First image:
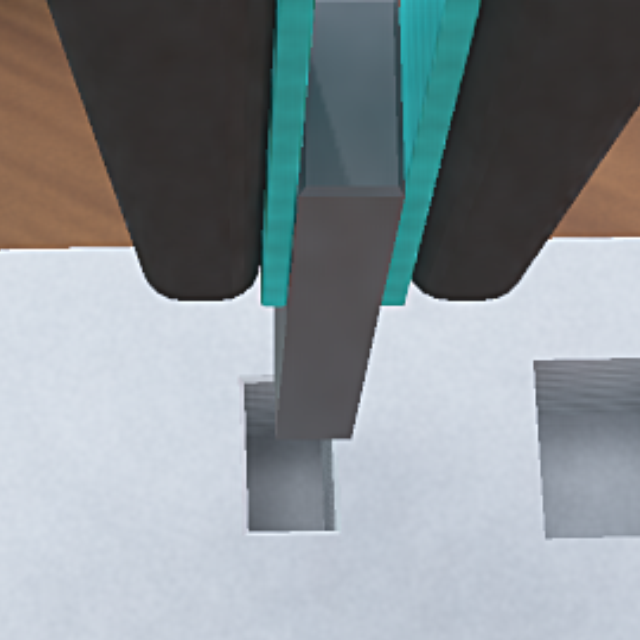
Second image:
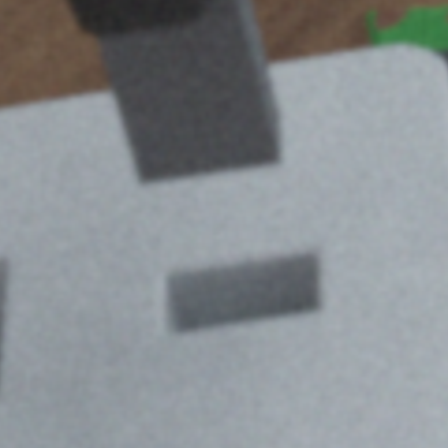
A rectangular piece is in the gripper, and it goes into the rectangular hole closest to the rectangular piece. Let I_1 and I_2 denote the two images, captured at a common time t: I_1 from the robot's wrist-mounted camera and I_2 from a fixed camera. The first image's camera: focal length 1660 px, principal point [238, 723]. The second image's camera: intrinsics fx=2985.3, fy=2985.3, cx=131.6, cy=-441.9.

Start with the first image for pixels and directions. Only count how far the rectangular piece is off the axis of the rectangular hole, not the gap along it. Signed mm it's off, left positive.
-0.8 mm

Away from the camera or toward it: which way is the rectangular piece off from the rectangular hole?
away
